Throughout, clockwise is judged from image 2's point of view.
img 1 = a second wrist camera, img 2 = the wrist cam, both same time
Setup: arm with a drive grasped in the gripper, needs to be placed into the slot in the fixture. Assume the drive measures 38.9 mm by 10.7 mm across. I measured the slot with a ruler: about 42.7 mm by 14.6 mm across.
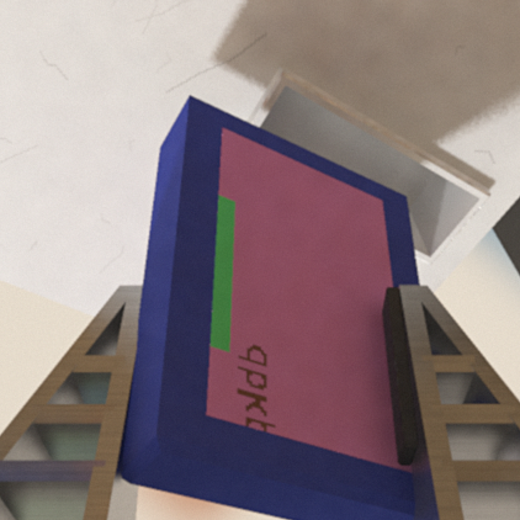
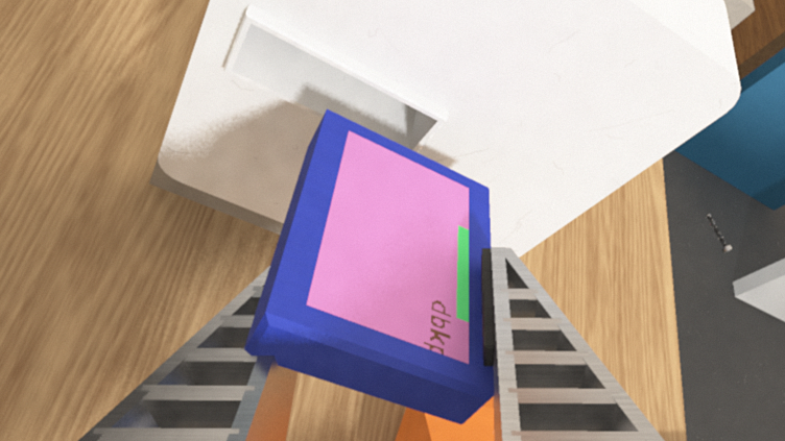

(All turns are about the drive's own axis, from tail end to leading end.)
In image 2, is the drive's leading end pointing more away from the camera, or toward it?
away
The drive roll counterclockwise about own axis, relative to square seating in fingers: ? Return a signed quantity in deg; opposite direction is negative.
-30
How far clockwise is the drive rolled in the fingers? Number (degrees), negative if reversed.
30
